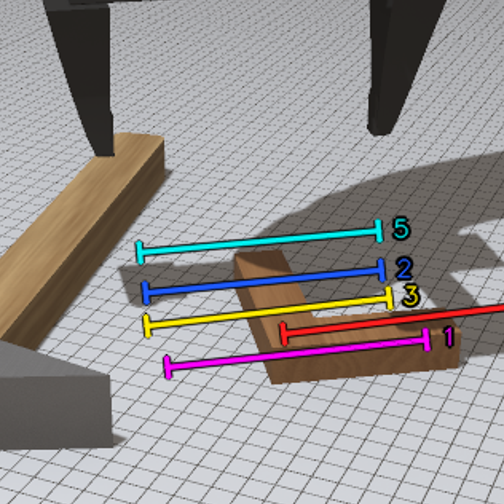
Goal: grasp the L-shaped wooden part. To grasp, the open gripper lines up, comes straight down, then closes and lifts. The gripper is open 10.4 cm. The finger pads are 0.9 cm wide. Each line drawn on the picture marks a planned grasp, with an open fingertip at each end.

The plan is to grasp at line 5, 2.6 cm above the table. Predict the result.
A finger catches its edge, and pushes it aside.
